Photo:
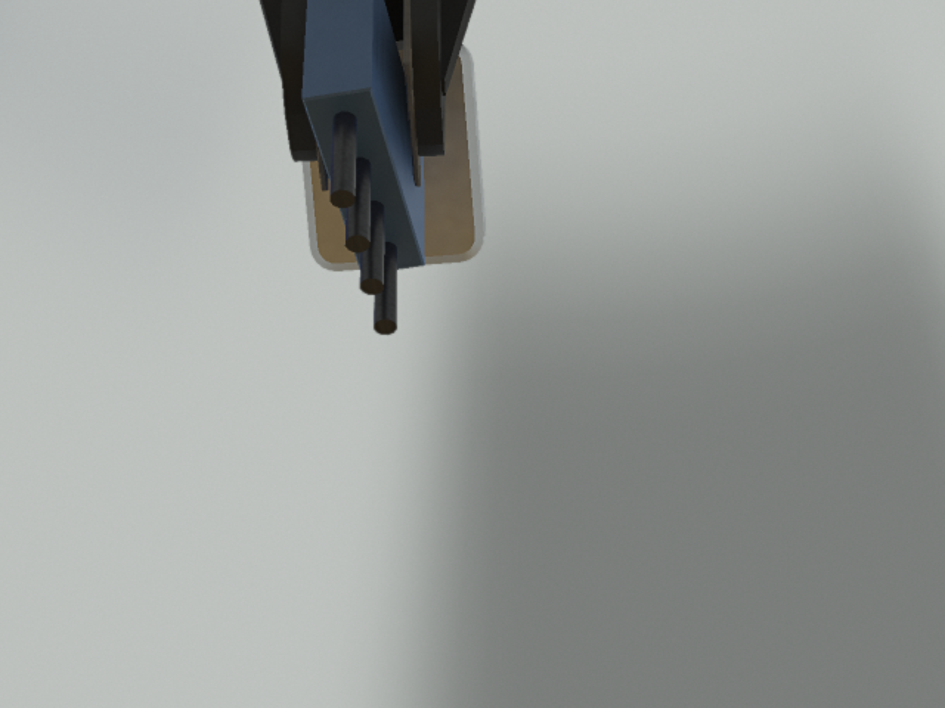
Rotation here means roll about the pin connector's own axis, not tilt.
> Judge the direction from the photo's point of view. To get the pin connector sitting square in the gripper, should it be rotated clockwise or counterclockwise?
clockwise

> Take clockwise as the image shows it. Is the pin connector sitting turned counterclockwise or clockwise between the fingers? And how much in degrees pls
counterclockwise, 8.5 degrees

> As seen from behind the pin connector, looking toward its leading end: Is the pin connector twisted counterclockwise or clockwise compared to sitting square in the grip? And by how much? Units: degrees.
clockwise, 8.5 degrees
